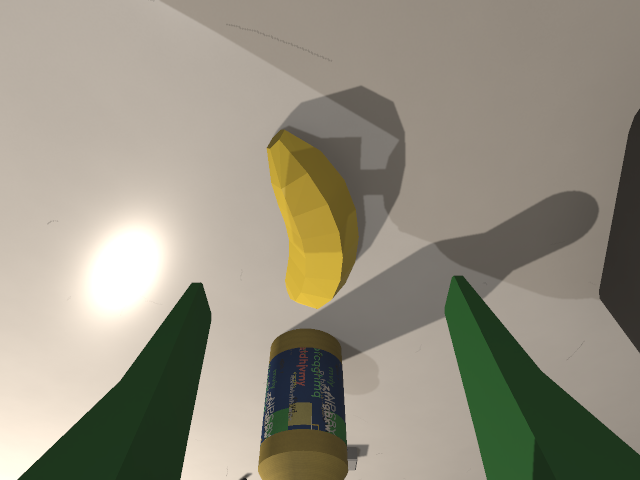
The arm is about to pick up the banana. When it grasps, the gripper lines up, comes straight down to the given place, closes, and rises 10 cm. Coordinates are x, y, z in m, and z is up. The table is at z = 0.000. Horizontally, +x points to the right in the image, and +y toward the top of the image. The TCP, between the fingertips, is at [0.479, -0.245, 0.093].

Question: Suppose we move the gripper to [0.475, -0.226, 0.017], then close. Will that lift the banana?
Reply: No

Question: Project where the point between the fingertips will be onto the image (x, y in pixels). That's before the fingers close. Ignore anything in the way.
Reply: [314, 122]
